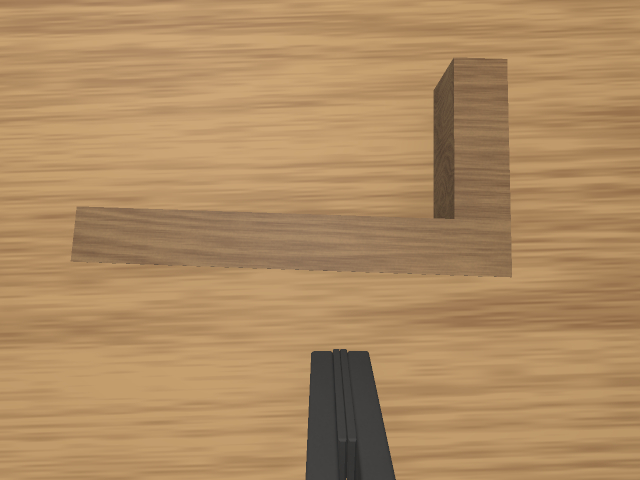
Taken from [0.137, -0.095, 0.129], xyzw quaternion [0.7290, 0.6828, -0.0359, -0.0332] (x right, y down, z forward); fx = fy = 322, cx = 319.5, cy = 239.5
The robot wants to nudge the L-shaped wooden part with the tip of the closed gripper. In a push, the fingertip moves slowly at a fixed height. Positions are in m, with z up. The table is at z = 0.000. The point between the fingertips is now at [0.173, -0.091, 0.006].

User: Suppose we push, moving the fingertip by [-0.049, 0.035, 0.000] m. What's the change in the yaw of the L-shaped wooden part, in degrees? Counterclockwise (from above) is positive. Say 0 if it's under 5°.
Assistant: 14
